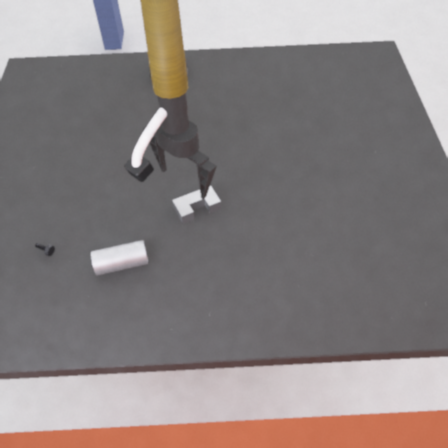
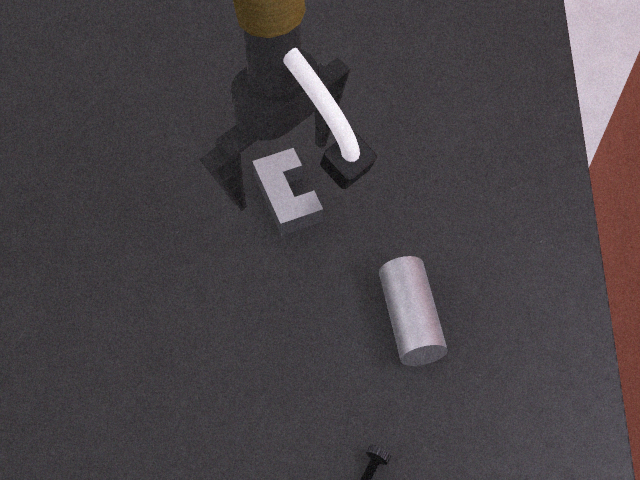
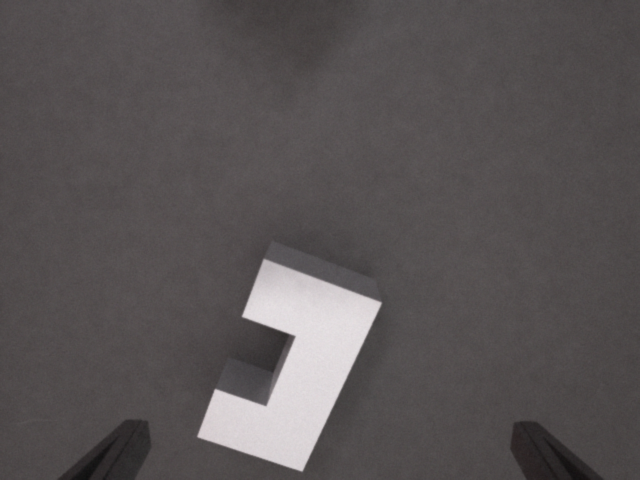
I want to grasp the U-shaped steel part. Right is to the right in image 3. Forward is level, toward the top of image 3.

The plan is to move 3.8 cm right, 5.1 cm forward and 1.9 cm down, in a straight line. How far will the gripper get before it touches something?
All the way
